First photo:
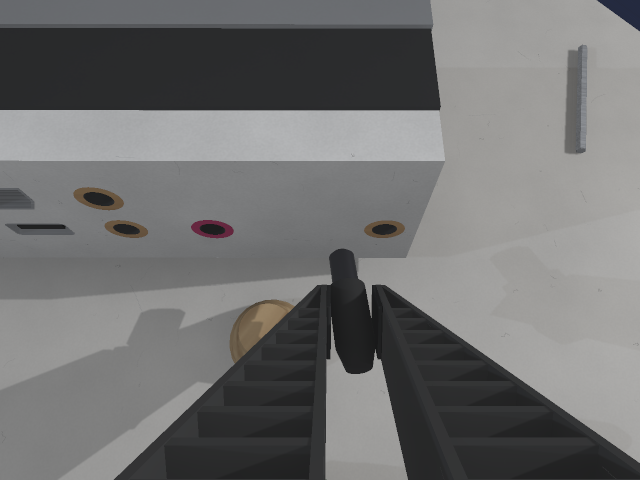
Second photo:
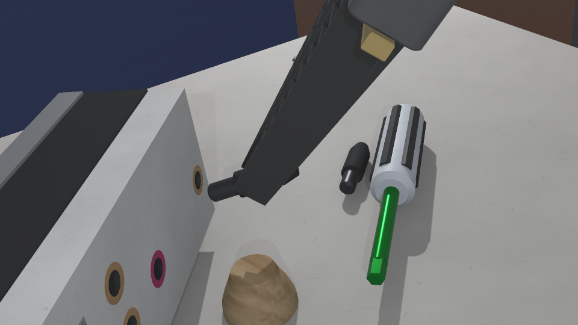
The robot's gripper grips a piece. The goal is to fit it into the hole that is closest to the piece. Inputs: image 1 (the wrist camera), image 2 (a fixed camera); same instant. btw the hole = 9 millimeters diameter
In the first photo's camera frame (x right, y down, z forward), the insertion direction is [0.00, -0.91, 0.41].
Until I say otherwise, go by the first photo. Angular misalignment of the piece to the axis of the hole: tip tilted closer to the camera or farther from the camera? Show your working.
If it were straight, the piece would be seen about 67° from end-on
It's seen about 54° from end-on
Its rear end leans 67 - 54 = 13° closer to the camera, so its tip points farther from the camera
So: Farther
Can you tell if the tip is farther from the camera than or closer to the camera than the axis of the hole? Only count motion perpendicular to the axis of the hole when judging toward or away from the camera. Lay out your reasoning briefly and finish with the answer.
The first photo: tip at [340, 253], hole at [384, 229]
The second photo: tip at [210, 193], hole at [197, 180]
Let g be the gap along the axis, d the offset away from the first photo's camera, and s the offset to the right in the first photo
s ≈ -15.5 mm
In the first photo it looks 7.5 mm out along the axis: 0.9 g + 0.43 d + 0.02 s = 7.5
In the second photo it looks 6.3 mm across the axis (down is positive): 0.78 d - 0.63 s = 6.3
Solving: g = 10.8 mm, d = -4.4 mm
So: Closer
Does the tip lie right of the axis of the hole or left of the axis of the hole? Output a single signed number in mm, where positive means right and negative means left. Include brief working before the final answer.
Tip at [340, 253], hole at [384, 229]
Gap along the axis ≈ 10.8 mm
Pushed straight in, it lands at [340, 225]
Its miss has a component of 43.6 px left
Scale that way ≈ 2.82 px/mm
Offset = 43.6 / 2.82 = 15.5 mm
So: -15.5
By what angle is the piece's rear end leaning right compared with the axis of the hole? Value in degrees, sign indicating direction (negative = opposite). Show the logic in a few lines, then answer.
Tip at [340, 253]
30 mm back along its center line: [353, 332]
If it were straight, that would be at [341, 341]
The difference has a component of 12.6 px right
At about 3.23 px/mm, that's 12.6 / 3.23 = 3.9 mm
Its rear end leans asin(3.9 / 30) = 7° that way, so its tip points left
So: 7
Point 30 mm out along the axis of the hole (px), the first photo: [388, 310]
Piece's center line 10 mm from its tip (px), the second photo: [230, 187]
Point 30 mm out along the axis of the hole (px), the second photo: [259, 178]
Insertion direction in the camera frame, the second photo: [-0.98, 0.04, 0.19]
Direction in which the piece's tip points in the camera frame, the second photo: [-0.93, 0.29, 0.22]
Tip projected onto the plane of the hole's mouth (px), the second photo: [187, 194]
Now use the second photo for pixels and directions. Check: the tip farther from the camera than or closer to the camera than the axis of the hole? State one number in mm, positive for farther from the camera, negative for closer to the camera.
-14.8
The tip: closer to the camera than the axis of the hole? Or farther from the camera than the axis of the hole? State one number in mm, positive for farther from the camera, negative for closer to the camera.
-14.8
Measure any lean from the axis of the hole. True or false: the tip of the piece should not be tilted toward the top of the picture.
False
